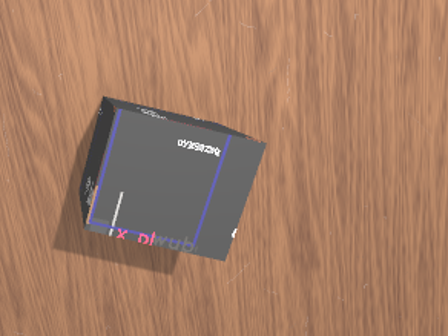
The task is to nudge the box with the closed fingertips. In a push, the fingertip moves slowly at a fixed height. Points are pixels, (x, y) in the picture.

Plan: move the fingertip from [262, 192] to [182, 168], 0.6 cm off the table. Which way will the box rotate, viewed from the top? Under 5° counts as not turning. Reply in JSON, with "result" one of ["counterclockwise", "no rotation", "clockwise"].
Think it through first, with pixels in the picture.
In the picture, it goes mostly left.
The center of mass is at [158, 170]. Projected to the push's height, it's at [148, 159].
The push's line passes through the center of mass.
Pushing left, through the center of mass, slides it with almost no turn.
Answer: {"result": "no rotation"}
